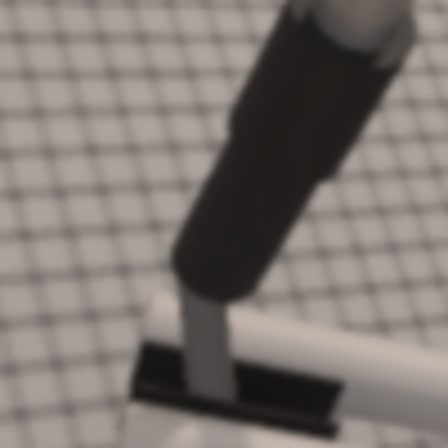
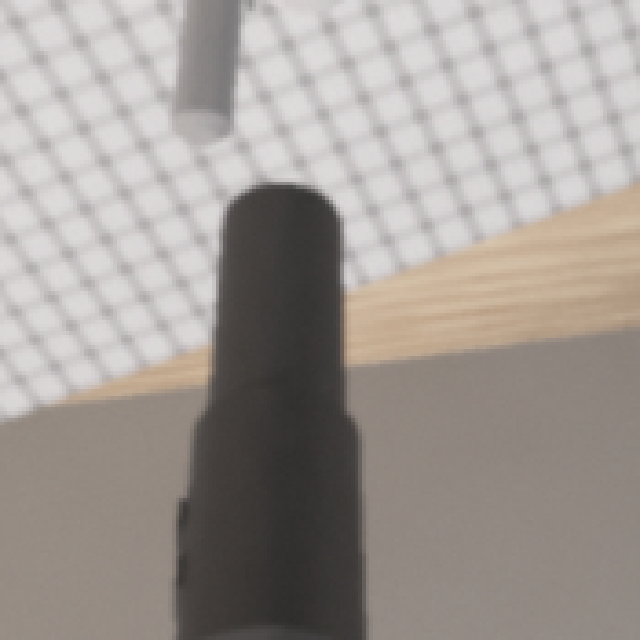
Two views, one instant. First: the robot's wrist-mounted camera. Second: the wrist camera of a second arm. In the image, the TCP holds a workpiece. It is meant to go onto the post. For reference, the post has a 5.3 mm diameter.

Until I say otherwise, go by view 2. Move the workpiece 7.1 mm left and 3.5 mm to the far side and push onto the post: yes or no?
No. Swing the workpiece's tail end 20.6 deg to the far side, pivoting on its leading end. Then make that move, and guide it straight on.
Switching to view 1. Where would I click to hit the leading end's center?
[216, 264]
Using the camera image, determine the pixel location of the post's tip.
[199, 263]
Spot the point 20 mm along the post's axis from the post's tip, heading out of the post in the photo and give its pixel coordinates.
[187, 135]
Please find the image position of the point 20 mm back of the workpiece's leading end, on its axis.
[282, 146]
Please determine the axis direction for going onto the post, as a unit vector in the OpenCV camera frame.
[-0.08, 0.68, 0.73]
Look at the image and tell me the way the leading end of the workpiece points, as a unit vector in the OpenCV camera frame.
[-0.43, 0.59, 0.68]
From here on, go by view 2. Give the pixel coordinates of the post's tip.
[200, 138]
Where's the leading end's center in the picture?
[282, 224]
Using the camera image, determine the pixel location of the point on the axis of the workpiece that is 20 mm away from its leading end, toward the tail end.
[276, 425]
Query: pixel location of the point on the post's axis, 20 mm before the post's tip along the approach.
[178, 363]
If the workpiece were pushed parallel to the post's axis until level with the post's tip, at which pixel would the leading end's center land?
[288, 124]
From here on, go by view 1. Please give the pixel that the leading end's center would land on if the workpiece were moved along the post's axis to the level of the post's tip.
[220, 320]
